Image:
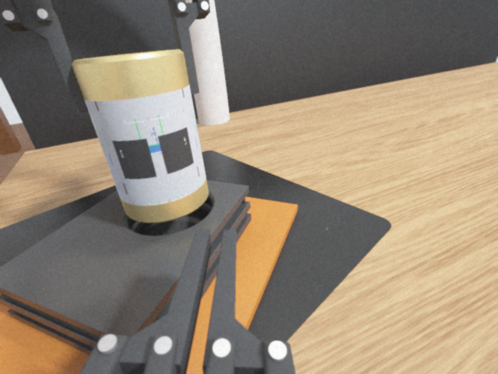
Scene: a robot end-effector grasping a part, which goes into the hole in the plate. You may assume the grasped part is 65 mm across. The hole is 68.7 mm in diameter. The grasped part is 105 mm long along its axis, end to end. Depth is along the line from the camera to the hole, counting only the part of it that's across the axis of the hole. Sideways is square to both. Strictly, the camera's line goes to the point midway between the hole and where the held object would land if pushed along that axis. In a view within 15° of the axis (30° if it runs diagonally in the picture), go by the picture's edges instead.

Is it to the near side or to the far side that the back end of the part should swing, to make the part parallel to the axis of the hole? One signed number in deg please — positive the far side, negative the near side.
-1

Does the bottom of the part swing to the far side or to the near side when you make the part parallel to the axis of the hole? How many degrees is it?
1° to the far side

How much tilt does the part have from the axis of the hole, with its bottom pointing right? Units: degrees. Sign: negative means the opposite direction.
0

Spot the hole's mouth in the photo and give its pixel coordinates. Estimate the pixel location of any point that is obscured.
(170, 206)

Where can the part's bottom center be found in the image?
(168, 200)

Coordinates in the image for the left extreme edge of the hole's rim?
(126, 218)

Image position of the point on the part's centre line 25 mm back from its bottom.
(160, 171)

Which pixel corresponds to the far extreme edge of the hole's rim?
(165, 188)

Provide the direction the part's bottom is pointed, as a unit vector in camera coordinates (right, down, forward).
[0.08, 0.87, 0.48]

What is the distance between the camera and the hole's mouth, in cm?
23.3 cm

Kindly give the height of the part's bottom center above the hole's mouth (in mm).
8

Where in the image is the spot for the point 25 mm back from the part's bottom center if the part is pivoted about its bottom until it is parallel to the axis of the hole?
(161, 172)

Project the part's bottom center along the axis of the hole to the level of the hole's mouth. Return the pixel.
(170, 208)

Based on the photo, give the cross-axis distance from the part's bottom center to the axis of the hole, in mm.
2
